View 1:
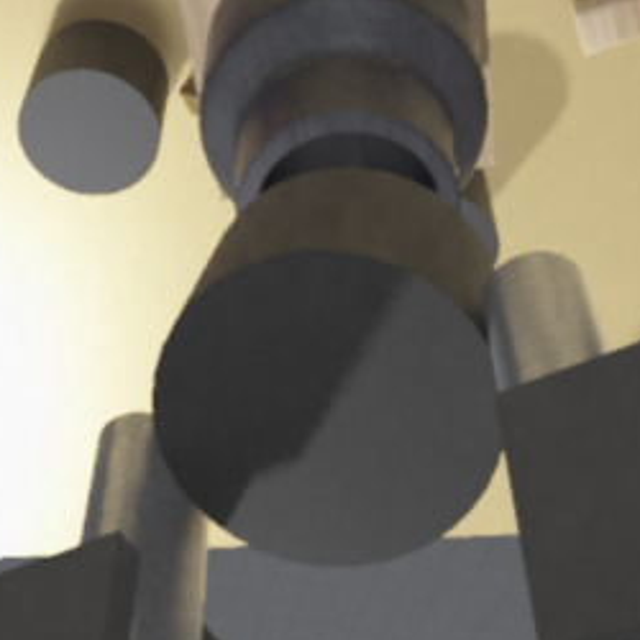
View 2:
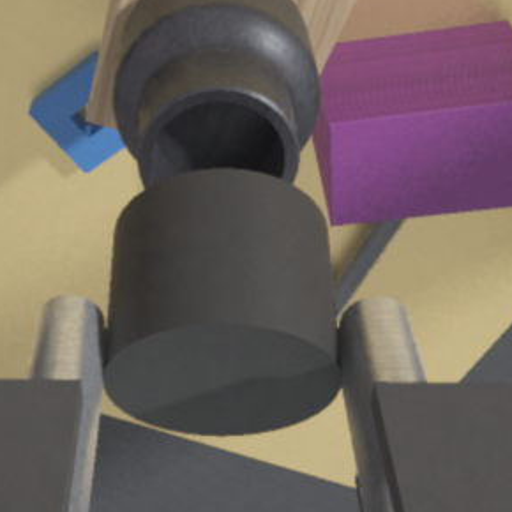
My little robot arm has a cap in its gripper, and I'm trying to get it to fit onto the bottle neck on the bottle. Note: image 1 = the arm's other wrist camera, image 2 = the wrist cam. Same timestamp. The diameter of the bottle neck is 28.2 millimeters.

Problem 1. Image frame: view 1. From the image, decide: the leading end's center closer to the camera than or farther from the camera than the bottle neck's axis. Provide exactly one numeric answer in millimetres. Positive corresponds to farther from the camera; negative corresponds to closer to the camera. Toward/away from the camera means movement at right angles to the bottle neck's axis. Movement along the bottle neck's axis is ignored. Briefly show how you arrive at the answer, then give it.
View 1: leading end at [349, 311], bottle neck at [347, 213]
View 2: leading end at [219, 239], bottle neck at [218, 163]
Let g be the gap along the axis, d the offset away from view 1's camera, and s the offset to the right in view 1
s ≈ -0.3 mm
In view 1 it looks 10.7 mm out along the axis: 0.55 g + 0.83 d = 10.7
In view 2 it looks 11.7 mm out along the axis: 0.51 g - 0.77 d - 0.39 s = 11.7
Solving: g = 21.1 mm, d = -1.1 mm
=> -1.1
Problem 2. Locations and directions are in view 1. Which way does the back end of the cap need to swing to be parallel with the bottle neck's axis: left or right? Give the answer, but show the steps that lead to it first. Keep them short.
Leading end at [349, 311]
20 mm back along its center line: [331, 391]
If it were straight, that would be at [356, 436]
The difference has a component of 22.4 px left
At about 10.3 px/mm, that's 22.4 / 10.3 = 2.2 mm
Its back end leans asin(2.2 / 20) = 6° that way, so its leading end points right
=> Right
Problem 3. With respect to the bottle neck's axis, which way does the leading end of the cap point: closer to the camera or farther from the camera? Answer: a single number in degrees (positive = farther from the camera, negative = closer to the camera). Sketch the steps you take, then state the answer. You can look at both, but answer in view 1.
Leading end at [349, 311]
20 mm back along its center line: [331, 391]
If it were straight, that would be at [356, 436]
The difference has a component of 40.6 px closer to the camera
At about 7.52 px/mm, that's 40.6 / 7.52 = 5.4 mm
Its back end leans asin(5.4 / 20) = 16° that way, so its leading end points farther from the camera
=> 16
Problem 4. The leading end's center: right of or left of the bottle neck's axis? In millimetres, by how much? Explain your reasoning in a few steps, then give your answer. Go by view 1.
Leading end at [349, 311], bottle neck at [347, 213]
Gap along the axis ≈ 21.1 mm
Pushed straight on, it lands at [344, 205]
Its miss has a component of 2.7 px left
Scale that way ≈ 8.09 px/mm
Offset = 2.7 / 8.09 = 0.3 mm
=> 0.3 mm left
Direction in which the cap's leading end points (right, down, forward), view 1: [0.16, -0.43, 0.89]
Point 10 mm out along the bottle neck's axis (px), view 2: [219, 194]
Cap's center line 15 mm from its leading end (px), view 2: [220, 322]
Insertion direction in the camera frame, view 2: [0.03, -0.65, 0.76]
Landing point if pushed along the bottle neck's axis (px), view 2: [217, 169]
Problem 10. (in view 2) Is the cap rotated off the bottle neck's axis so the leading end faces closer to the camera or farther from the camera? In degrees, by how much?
17° closer
